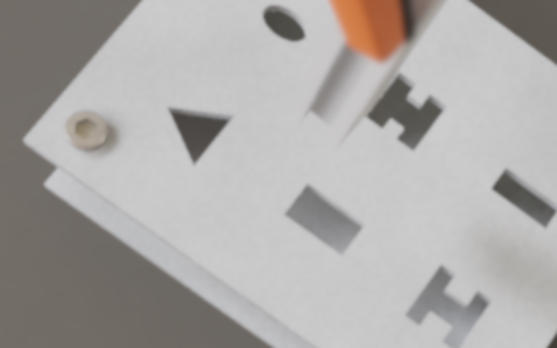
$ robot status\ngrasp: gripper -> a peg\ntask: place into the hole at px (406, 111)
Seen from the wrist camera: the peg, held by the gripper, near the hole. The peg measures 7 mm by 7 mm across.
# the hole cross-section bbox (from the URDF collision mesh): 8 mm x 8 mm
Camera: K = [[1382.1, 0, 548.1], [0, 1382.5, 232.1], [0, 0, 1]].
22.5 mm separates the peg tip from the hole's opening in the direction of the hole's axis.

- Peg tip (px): (330, 110)
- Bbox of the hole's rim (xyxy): [367, 75, 444, 147]
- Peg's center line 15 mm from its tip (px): (354, 69)
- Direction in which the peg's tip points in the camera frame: [-0.32, 0.21, 0.92]
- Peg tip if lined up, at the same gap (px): (431, 57)
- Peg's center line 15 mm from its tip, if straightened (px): (341, 69)
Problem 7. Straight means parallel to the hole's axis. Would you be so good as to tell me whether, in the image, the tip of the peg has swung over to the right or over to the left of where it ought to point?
It has swung 5° over to the left.
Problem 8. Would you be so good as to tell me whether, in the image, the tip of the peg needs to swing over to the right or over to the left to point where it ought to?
It needs to swing 5° over to the right.
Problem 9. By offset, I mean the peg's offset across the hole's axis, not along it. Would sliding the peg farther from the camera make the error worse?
No
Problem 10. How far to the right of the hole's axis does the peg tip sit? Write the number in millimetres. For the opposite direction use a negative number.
-8.9
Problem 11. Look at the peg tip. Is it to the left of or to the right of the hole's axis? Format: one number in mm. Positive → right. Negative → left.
-8.9
